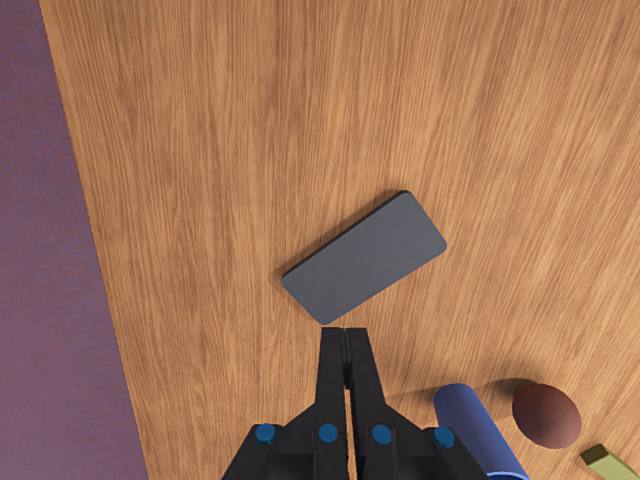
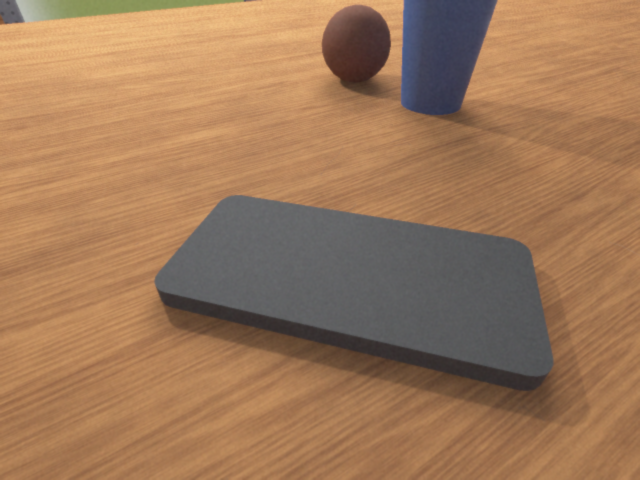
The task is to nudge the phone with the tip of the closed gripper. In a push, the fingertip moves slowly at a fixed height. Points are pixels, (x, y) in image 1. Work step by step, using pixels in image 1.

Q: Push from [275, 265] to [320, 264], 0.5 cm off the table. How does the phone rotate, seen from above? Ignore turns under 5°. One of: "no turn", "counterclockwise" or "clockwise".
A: Center of mass: [361, 262]
Looking along the push, its line passes 0.1 cm right of the center of mass.
The fingertip meets that side 53° from head-on, so it slides along it, and the force ends up right of the center of mass.
That turns it counterclockwise.
Answer: counterclockwise
